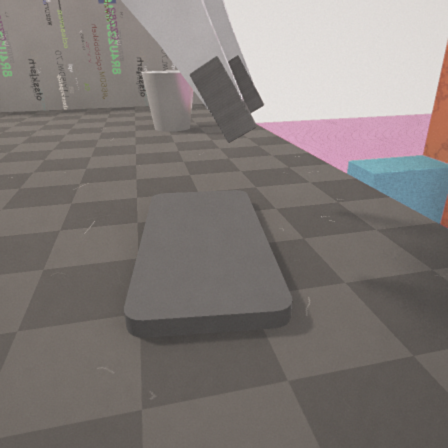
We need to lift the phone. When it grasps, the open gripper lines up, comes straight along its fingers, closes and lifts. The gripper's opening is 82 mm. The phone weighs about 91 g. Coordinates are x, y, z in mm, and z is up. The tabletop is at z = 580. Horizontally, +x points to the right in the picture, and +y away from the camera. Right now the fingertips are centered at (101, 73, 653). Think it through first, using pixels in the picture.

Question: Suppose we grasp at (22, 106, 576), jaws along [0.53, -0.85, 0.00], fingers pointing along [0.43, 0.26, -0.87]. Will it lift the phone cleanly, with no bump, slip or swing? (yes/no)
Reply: Open fingertips: (132, 197) and (170, 229)
Their height above the table: -4 mm
Way in: a finger hits the phone at (149, 221).
Answer: no
